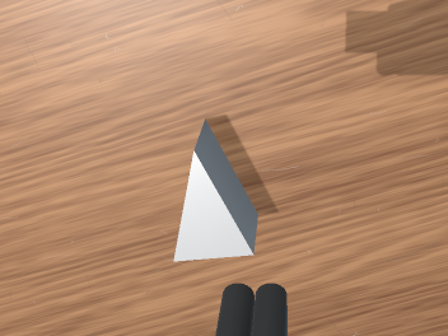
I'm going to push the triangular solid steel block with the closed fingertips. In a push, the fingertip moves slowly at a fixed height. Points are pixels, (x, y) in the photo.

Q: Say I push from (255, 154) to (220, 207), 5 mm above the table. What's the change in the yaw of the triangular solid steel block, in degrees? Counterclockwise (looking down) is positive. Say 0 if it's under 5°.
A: -24
